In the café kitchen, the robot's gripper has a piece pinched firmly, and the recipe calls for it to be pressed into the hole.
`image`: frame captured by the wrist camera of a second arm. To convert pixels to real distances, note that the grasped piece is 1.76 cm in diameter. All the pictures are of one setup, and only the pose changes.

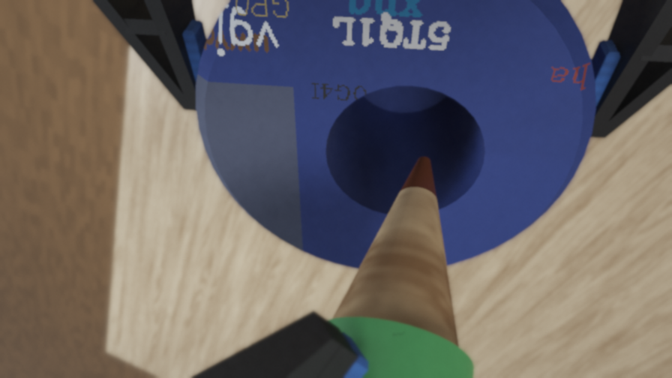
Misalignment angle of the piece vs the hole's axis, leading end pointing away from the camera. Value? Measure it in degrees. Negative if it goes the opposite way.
-12
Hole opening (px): (403, 157)
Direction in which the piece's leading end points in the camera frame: [0.24, -0.77, 0.59]

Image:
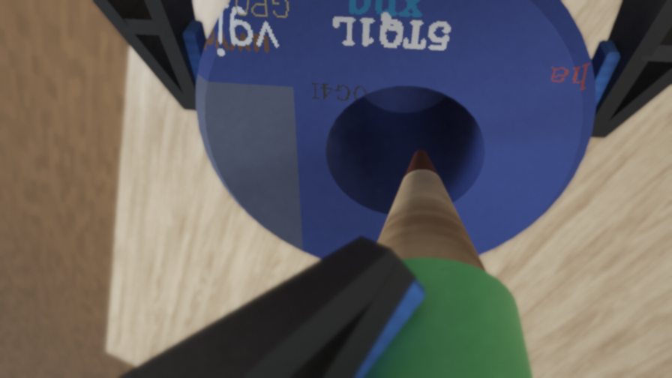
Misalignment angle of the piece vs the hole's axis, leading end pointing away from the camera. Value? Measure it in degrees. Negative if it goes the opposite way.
0
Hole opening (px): (403, 157)
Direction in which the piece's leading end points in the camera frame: [0.12, -0.63, 0.77]

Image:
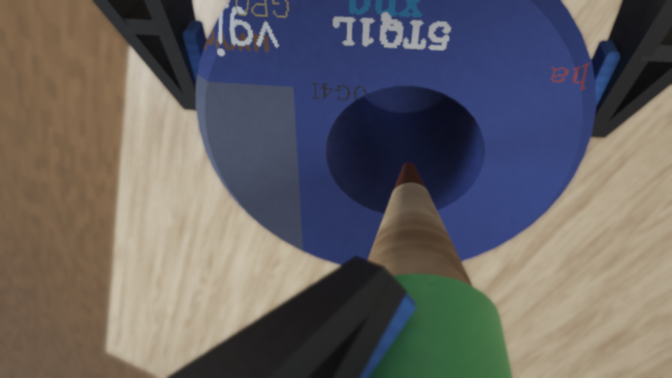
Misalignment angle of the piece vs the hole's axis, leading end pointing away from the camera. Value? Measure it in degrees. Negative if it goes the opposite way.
-1
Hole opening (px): (403, 157)
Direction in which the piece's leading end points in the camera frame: [0.09, -0.64, 0.76]

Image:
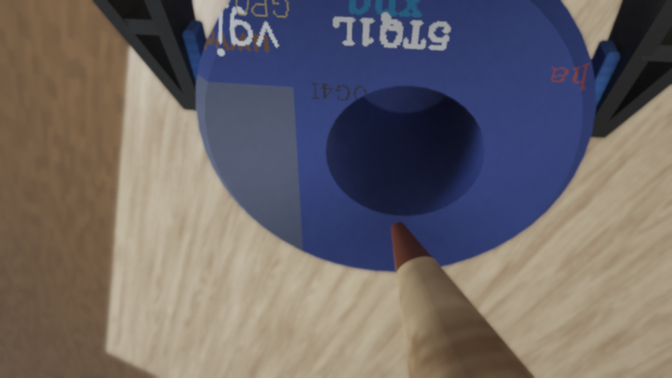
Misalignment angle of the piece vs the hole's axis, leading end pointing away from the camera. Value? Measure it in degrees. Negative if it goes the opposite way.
-9
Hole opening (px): (403, 157)
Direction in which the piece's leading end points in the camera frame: [-0.24, -0.70, 0.67]

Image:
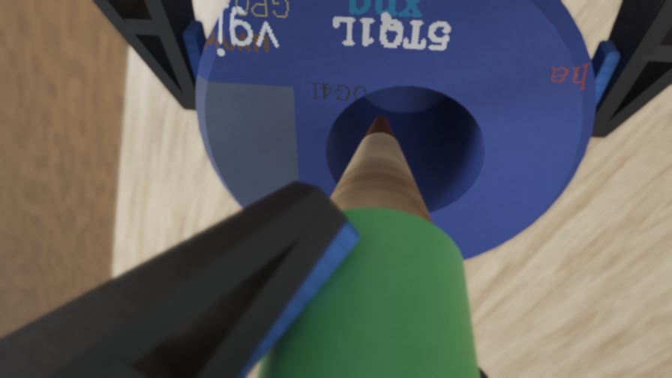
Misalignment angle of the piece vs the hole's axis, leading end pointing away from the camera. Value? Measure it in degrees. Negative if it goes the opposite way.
-1
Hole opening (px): (403, 157)
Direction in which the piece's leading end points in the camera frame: [0.10, -0.64, 0.76]

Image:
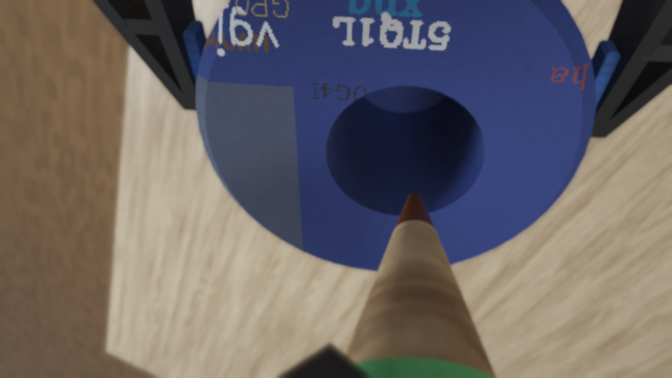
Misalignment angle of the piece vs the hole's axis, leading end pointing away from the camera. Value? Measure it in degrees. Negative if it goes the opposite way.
0
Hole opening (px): (403, 157)
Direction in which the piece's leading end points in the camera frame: [0.12, -0.62, 0.77]

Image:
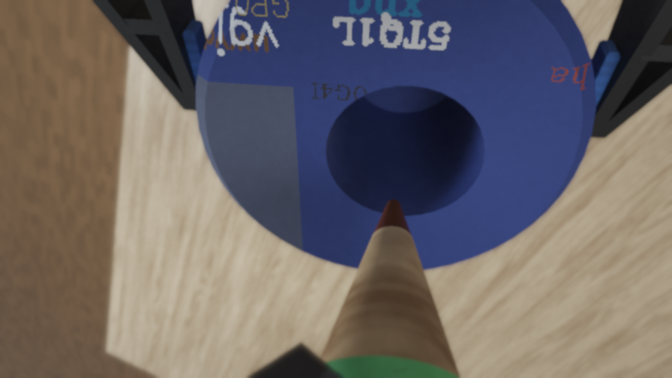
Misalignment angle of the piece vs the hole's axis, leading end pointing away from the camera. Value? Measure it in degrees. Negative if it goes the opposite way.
0
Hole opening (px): (403, 157)
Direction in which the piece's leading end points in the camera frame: [0.12, -0.63, 0.77]

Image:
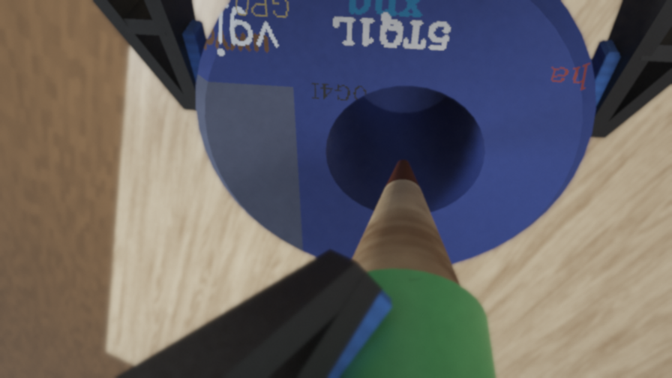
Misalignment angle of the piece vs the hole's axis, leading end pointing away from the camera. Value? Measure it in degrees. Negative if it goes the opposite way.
0
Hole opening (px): (403, 157)
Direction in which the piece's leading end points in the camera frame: [0.12, -0.62, 0.77]
